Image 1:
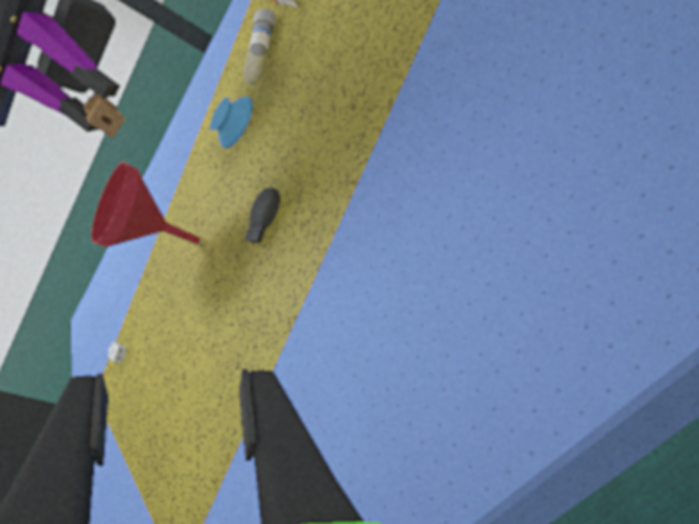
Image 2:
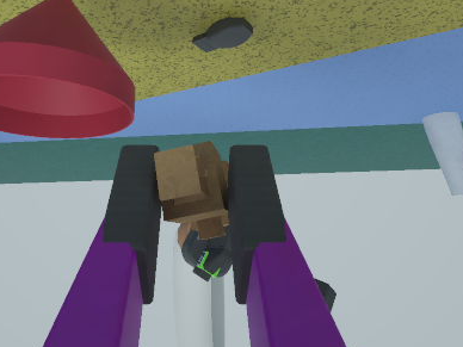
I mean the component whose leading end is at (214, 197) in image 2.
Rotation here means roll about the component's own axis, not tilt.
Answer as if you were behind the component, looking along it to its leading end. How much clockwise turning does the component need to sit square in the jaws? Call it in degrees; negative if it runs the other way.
10
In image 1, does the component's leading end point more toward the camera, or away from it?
Toward
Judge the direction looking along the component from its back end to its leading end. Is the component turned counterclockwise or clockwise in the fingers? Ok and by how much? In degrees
Counterclockwise, 10°
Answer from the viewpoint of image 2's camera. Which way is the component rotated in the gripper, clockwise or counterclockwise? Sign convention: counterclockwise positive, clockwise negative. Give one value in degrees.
10
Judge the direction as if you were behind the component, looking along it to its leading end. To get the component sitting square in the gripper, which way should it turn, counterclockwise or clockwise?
Clockwise
